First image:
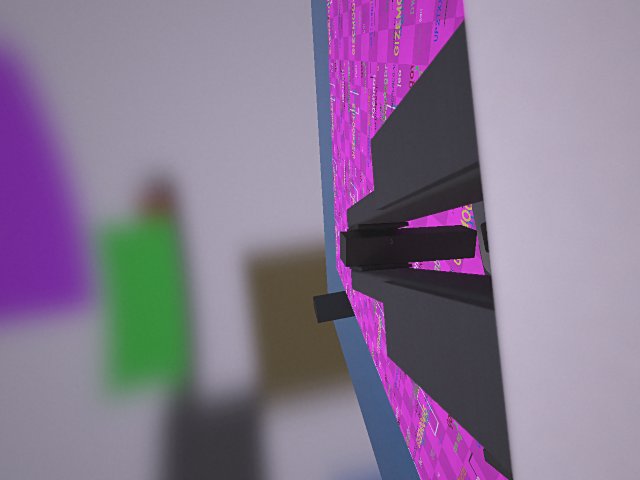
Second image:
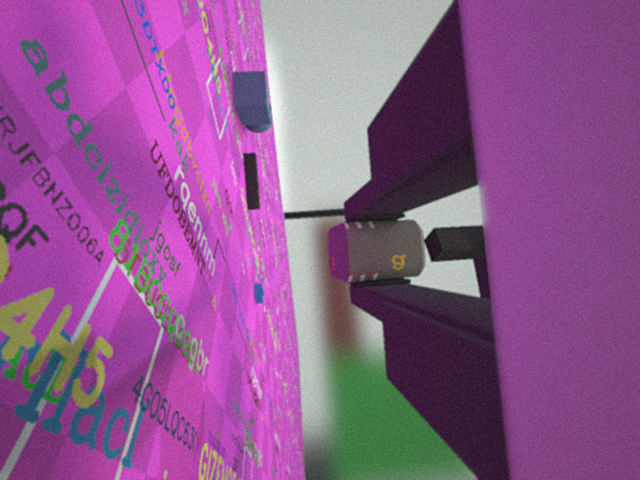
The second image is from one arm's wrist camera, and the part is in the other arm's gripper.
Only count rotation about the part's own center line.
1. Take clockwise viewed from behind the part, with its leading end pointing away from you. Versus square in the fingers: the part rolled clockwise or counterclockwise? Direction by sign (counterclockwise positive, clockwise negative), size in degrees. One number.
-18
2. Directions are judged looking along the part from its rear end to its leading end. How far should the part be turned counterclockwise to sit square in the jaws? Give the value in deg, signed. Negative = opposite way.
18
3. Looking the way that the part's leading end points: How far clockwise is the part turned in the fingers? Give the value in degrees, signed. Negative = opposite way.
18
